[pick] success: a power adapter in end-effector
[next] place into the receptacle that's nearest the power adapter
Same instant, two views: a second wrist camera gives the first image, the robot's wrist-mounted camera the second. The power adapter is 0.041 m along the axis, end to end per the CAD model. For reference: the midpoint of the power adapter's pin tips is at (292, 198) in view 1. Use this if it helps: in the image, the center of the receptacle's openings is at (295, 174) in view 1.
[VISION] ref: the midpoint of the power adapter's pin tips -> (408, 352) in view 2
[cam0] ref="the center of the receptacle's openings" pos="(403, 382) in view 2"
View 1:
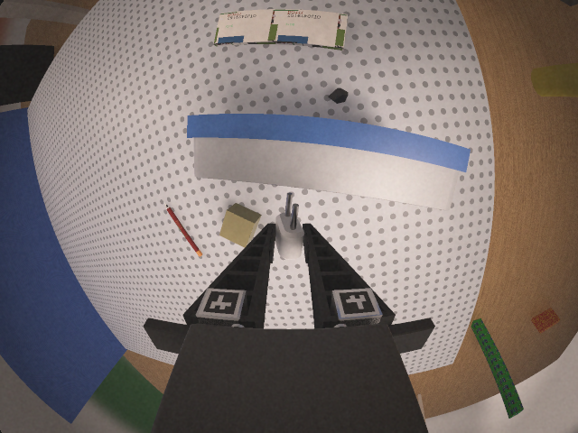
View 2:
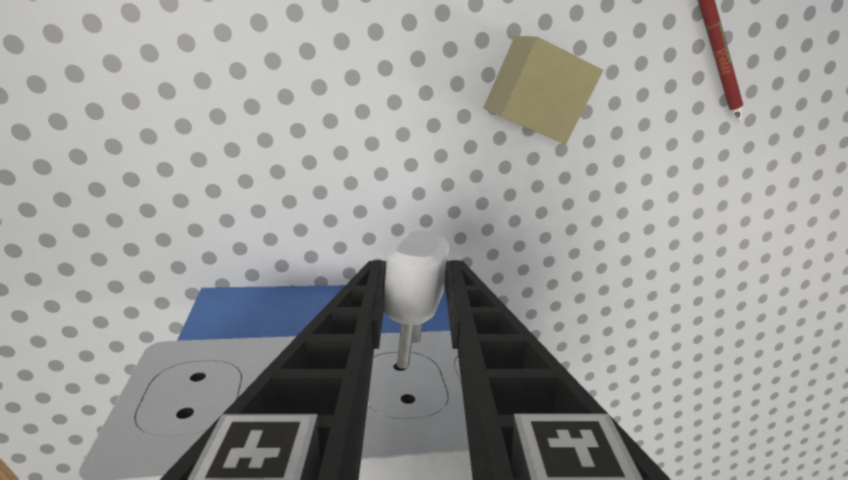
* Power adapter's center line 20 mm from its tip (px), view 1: (289, 223)
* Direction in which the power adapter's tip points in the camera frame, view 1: [0.10, -0.88, -0.47]
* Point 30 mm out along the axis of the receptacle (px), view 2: (409, 313)
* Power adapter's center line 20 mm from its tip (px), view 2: (414, 301)
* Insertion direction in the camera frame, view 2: [-0.08, 0.92, 0.39]
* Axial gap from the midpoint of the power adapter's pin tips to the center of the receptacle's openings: 16.3 mm
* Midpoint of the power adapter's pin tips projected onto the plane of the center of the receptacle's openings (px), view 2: (405, 389)
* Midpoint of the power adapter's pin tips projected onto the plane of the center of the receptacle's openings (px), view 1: (294, 175)

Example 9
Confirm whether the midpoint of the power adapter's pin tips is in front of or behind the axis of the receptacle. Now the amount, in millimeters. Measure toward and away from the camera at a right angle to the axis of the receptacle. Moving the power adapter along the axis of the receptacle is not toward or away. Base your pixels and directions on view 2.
4.1 mm in front

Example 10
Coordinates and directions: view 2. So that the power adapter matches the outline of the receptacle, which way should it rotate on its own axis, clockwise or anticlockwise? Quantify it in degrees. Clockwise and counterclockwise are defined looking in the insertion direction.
23° anticlockwise

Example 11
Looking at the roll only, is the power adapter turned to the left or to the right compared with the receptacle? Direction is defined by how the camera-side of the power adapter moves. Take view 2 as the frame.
Left

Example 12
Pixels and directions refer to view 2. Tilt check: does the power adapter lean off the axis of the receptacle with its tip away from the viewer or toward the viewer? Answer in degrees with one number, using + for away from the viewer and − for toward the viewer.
-5

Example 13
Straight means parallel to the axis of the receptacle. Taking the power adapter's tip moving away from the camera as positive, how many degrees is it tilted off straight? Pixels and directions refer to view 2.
-5°

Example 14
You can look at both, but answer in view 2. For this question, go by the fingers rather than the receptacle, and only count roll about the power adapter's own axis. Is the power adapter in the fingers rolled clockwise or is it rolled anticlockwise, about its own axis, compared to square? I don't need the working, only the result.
Clockwise

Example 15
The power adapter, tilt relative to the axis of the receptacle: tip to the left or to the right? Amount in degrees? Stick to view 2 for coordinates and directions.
1° left

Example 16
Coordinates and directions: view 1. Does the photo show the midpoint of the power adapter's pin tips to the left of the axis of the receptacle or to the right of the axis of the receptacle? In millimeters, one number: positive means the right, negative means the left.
-0.7

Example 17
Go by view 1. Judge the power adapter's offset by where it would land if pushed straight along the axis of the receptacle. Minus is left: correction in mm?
0.7 mm

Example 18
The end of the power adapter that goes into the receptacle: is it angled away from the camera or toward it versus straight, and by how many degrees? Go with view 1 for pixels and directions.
Toward the camera, 5°

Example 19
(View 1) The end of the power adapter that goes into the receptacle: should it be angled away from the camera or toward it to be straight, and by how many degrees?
Away from the camera, 5°
